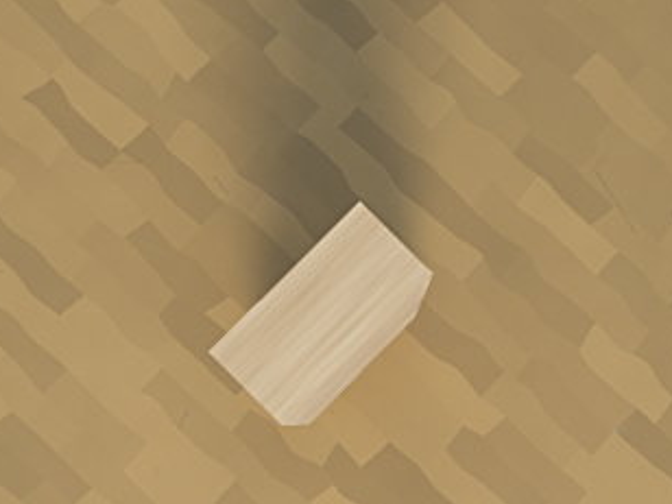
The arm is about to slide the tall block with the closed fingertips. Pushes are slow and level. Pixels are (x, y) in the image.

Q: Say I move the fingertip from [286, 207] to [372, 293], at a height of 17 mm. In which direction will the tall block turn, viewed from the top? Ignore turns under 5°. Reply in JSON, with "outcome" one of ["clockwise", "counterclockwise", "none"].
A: {"outcome": "clockwise"}
